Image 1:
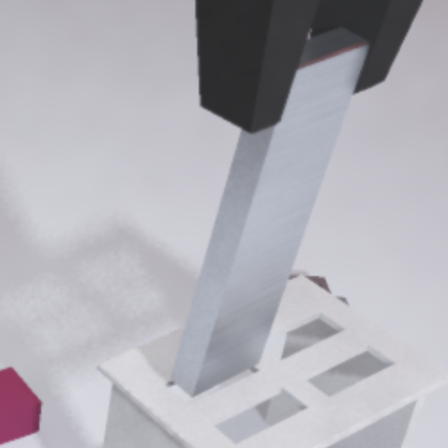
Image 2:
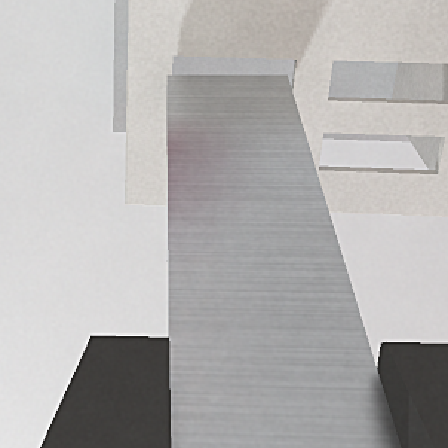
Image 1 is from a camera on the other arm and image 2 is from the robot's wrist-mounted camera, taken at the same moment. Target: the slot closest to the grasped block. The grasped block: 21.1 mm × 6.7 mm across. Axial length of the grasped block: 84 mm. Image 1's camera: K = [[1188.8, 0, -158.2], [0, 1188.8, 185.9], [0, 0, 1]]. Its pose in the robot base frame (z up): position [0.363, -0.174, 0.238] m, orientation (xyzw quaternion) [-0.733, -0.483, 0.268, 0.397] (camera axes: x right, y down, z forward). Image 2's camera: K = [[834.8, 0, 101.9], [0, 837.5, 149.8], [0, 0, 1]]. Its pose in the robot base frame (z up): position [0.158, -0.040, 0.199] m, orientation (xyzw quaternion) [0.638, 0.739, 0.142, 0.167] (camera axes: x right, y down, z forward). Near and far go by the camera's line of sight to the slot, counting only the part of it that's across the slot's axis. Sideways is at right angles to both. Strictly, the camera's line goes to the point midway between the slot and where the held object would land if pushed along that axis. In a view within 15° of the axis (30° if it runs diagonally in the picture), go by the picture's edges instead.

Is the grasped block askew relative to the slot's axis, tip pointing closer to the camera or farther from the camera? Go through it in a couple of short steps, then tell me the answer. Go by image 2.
If it were straight, the grasped block would be seen about 21° from end-on
It's seen about 26° from end-on
Its rear end leans 26 - 21 = 5° farther from the camera, so its tip points closer to the camera
Answer: Closer
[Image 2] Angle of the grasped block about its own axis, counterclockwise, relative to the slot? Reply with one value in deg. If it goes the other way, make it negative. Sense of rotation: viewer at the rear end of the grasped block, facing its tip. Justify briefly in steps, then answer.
Across its tip, its midline runs from [169, 90] to [282, 90]
Matched to the slot, that would run from [169, 89] to [282, 92]
So it's rolled about 2° counterclockwise
Answer: 2
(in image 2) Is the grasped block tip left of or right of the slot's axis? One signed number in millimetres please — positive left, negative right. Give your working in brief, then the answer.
Tip at [225, 90], slot at [232, 77]
Gap along the axis ≈ 3.1 mm
Pushed straight in, it lands at [224, 84]
Its miss has a component of 9.6 px left
Scale that way ≈ 5.58 px/mm
Offset = 9.6 / 5.58 = 1.7 mm
Answer: 1.7
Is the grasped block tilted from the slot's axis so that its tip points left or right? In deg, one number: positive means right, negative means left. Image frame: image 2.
1
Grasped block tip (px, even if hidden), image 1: [214, 372]
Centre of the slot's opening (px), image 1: [212, 377]
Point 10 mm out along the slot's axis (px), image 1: [219, 343]
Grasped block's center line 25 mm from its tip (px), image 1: [240, 289]
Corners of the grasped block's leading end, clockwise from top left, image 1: [173, 381], [236, 349], [255, 364], [191, 397]
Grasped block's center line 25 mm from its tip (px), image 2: [236, 162]
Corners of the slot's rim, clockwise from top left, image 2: [172, 55], [296, 59], [292, 99], [171, 95]
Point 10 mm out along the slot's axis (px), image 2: [237, 98]
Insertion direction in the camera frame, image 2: [0.07, -0.42, 0.90]
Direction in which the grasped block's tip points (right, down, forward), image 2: [0.06, -0.50, 0.87]
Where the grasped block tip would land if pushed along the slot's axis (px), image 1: [212, 383]
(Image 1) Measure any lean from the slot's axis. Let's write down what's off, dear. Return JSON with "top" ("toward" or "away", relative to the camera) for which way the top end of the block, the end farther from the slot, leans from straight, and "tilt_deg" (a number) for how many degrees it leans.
{"top": "toward", "tilt_deg": 3}
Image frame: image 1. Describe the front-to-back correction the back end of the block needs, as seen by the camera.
Leaning away from the camera
